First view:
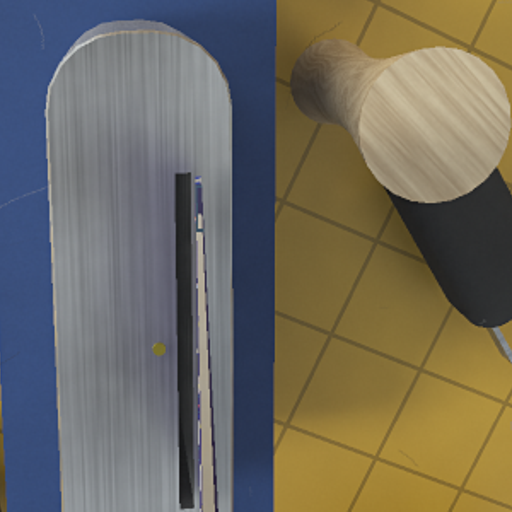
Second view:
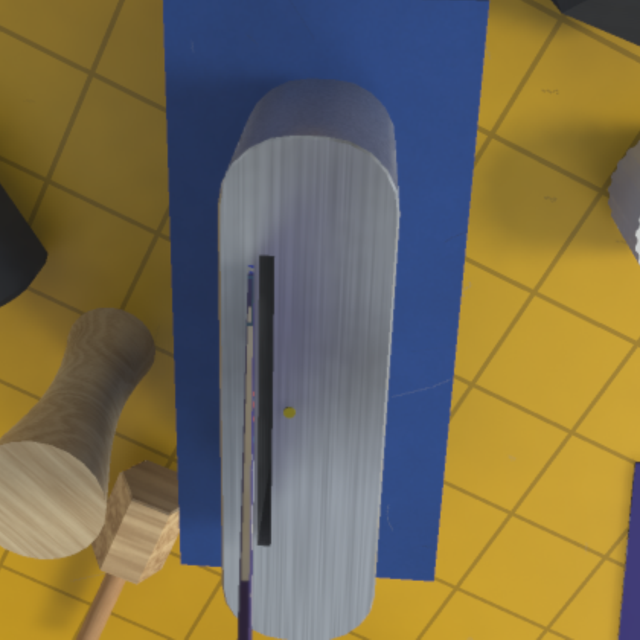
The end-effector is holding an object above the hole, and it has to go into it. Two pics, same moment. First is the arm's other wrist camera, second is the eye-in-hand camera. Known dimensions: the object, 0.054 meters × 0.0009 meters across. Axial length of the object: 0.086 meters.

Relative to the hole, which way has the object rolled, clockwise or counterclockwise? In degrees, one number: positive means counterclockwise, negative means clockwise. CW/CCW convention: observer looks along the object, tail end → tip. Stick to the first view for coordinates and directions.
0
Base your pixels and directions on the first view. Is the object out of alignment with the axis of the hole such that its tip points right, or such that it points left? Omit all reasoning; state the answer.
right
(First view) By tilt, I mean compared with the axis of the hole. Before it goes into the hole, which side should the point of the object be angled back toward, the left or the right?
It should be angled back toward the left.
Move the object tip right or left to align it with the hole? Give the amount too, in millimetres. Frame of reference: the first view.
left, 2.4 mm
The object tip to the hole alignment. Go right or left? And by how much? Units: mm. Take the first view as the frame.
left, 2.4 mm
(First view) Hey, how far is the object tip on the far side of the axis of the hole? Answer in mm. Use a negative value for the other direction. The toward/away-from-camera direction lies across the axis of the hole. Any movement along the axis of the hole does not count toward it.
-0.4
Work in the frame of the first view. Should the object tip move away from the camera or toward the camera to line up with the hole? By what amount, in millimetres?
away, 0.4 mm
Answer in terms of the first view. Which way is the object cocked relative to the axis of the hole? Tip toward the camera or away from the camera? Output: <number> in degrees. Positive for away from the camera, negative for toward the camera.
-1
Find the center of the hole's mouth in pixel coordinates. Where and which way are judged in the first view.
(185, 346)
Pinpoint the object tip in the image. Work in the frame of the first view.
(200, 344)
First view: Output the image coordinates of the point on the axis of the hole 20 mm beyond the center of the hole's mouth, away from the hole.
(199, 418)
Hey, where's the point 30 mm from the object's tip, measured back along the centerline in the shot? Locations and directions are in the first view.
(203, 476)
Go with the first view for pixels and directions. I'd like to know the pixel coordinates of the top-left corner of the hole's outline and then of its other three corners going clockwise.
(174, 173), (190, 172), (194, 508), (179, 509)
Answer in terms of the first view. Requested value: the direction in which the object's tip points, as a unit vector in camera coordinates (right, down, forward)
[-0.02, -0.19, 0.98]
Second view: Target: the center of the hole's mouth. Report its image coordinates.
(265, 410)
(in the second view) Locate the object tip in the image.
(250, 418)
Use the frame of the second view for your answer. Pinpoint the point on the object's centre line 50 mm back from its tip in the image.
(247, 628)
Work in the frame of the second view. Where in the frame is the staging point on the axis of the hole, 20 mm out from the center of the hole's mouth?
(252, 482)
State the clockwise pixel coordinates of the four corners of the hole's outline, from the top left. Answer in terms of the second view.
(258, 255), (274, 255), (270, 546), (257, 545)
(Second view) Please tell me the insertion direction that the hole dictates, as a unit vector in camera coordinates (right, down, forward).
[0.08, -0.41, 0.91]
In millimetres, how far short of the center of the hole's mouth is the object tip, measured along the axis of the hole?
1.3 mm
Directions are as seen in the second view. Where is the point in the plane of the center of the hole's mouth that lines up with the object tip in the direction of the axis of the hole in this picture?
(251, 413)
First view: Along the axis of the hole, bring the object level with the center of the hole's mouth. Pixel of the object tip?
(199, 340)
